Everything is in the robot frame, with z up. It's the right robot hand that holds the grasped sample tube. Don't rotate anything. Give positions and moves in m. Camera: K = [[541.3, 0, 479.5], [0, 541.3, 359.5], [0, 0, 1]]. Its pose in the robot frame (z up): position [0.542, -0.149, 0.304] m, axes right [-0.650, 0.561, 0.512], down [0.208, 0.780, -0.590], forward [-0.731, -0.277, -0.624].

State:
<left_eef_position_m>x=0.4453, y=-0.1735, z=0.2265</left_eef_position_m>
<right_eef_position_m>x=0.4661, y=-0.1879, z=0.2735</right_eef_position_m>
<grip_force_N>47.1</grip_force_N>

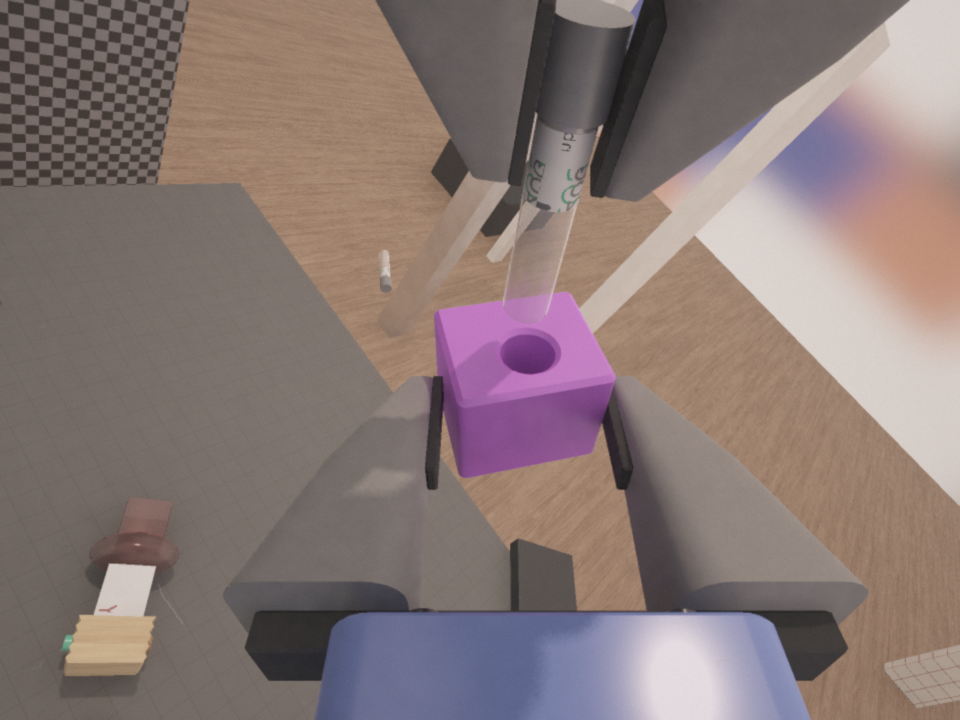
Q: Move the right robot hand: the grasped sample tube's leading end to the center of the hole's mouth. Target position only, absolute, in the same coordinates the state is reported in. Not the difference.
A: x=0.4629, y=-0.1824, z=0.2658

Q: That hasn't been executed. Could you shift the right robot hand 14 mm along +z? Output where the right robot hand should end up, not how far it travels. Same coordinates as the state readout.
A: x=0.4661, y=-0.1879, z=0.2875
